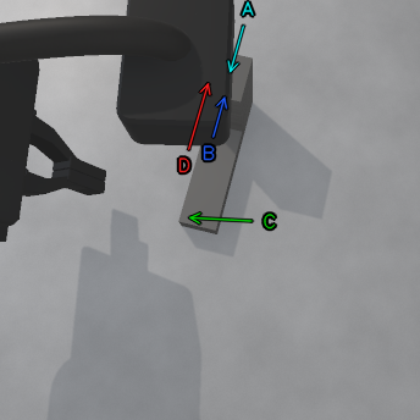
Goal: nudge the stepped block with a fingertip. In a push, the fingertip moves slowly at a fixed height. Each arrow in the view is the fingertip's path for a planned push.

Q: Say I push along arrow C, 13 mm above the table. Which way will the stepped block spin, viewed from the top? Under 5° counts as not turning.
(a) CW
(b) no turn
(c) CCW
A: a

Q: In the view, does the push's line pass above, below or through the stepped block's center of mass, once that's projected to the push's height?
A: Below it

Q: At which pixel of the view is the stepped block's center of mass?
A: (222, 128)

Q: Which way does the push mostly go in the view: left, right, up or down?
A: left
